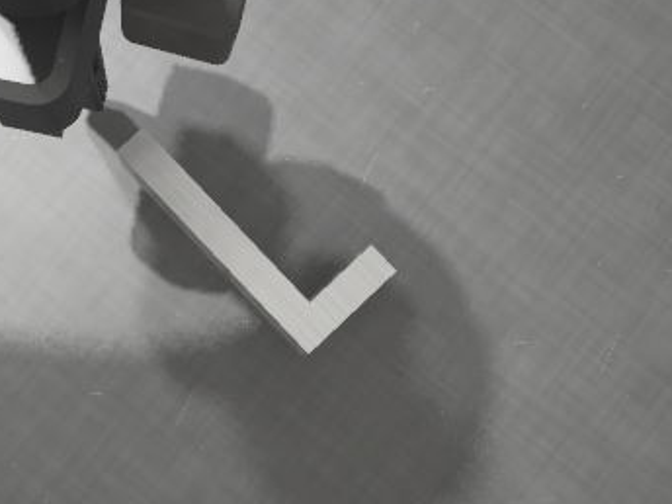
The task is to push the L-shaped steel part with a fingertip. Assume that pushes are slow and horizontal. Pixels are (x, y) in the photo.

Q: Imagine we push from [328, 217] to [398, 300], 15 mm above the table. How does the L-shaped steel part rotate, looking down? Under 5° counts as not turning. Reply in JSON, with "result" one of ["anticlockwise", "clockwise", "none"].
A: {"result": "clockwise"}
